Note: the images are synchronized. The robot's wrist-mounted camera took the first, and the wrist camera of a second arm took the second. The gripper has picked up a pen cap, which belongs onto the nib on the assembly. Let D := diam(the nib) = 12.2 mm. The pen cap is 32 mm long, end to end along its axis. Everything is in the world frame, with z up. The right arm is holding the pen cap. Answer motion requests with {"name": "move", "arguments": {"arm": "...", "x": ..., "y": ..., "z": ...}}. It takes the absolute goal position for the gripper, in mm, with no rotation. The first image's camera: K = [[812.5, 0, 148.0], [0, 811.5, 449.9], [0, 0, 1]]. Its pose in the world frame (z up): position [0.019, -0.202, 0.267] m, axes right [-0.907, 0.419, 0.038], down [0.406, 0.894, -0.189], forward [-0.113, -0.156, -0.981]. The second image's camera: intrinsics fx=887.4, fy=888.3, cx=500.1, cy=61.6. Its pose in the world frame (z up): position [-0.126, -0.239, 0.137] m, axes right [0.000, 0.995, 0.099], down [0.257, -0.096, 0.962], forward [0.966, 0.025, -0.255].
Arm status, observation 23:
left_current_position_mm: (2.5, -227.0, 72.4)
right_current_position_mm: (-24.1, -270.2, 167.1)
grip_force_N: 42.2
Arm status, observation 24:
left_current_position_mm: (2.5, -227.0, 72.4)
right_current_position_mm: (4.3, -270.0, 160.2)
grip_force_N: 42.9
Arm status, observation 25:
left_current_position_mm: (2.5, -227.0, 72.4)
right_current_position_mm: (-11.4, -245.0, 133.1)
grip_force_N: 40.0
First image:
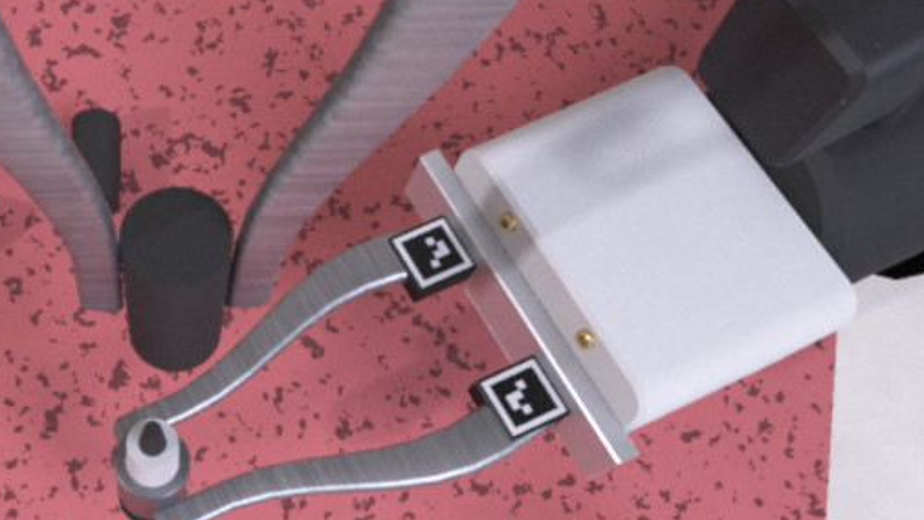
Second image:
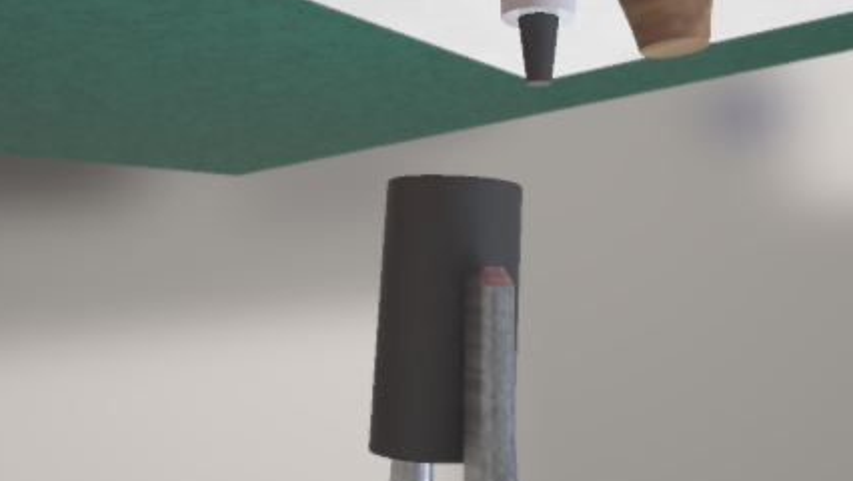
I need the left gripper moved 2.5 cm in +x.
{"name": "move", "arguments": {"arm": "left", "x": 27.5, "y": -227.0, "z": 72.4}}
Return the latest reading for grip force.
40.0 N
